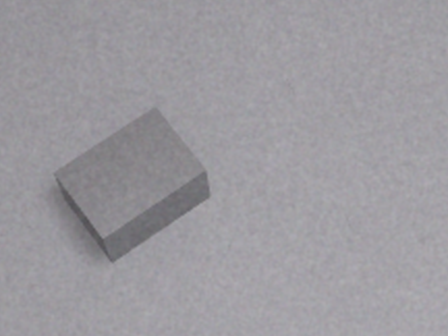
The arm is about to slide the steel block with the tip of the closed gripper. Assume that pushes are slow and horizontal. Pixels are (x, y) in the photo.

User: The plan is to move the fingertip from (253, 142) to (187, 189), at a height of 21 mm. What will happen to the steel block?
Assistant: It slides, and turns clockwise by about 20° (seen from above).
